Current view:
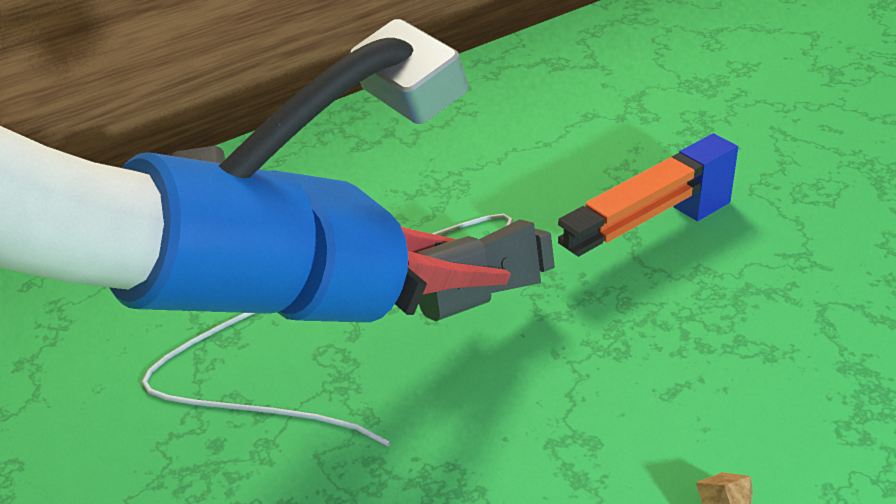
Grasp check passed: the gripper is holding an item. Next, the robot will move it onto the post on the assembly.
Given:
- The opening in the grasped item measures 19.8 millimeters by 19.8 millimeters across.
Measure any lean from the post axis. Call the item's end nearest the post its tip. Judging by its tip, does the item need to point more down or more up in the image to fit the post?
up
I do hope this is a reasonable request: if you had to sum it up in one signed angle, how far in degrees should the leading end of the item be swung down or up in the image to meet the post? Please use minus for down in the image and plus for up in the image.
+7.8°
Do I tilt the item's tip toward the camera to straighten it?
Yes.
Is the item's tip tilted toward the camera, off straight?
No.
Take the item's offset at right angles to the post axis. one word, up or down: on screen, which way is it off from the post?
up
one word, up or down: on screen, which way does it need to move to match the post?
down
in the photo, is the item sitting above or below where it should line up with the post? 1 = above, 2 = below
1
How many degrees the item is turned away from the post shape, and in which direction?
20.3° counterclockwise
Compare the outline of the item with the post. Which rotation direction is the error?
Counterclockwise
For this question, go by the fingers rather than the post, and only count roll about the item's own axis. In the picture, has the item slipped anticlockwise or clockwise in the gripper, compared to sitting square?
anticlockwise
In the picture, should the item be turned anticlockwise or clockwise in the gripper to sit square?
clockwise
